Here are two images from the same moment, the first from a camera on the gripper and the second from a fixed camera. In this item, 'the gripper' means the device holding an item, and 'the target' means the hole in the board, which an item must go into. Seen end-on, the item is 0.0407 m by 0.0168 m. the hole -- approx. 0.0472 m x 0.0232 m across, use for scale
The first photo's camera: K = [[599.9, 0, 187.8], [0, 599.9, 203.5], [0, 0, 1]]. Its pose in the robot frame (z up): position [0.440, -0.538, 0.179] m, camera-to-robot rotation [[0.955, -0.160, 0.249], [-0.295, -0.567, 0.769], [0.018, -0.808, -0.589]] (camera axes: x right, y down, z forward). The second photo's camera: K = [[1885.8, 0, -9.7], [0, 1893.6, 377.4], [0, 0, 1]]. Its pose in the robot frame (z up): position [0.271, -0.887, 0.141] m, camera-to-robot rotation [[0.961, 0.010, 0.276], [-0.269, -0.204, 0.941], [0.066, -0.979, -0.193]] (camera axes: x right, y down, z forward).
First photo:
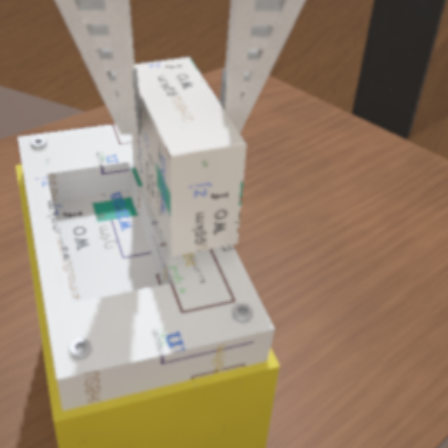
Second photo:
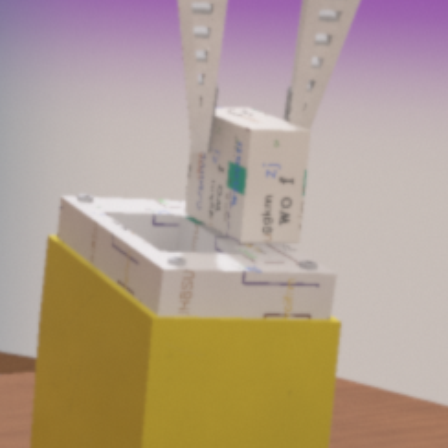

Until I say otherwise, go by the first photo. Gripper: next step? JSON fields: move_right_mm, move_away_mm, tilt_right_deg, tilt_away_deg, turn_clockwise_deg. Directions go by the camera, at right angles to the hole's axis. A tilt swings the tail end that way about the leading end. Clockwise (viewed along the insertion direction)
{"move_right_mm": -19.8, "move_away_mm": -8.0, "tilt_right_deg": 2, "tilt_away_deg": -1, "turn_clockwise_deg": 0}

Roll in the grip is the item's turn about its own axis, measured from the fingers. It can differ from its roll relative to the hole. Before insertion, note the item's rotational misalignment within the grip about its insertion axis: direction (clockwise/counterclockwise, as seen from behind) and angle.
Counterclockwise, 17°

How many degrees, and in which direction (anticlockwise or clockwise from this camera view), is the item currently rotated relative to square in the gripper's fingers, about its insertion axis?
17°, anticlockwise

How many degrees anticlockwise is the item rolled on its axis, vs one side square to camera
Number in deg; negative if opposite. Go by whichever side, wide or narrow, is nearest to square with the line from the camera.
17
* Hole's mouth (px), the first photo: (104, 223)
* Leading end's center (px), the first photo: (180, 198)
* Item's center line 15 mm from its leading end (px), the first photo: (181, 152)
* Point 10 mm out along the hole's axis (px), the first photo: (102, 193)
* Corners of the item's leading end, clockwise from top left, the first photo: (132, 160), (188, 150), (237, 243), (171, 257)
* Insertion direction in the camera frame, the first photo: [-0.05, 0.75, 0.66]
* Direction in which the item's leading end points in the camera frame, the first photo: [-0.01, 0.76, 0.65]
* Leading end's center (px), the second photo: (240, 227)
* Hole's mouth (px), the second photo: (170, 232)
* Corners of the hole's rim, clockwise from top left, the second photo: (102, 211), (180, 214), (244, 254), (160, 251)
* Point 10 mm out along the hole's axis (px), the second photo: (175, 195)
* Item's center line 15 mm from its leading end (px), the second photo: (245, 172)
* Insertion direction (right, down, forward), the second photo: [-0.09, 0.95, 0.28]
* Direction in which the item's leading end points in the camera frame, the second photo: [-0.06, 0.96, 0.27]
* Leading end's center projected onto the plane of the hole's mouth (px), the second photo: (239, 232)
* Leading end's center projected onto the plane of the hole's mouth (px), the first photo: (180, 202)

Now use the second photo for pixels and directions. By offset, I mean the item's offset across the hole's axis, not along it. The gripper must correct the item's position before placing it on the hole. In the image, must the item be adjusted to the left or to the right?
To the left

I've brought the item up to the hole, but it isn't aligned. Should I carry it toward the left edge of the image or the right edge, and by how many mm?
The left edge, 18 mm
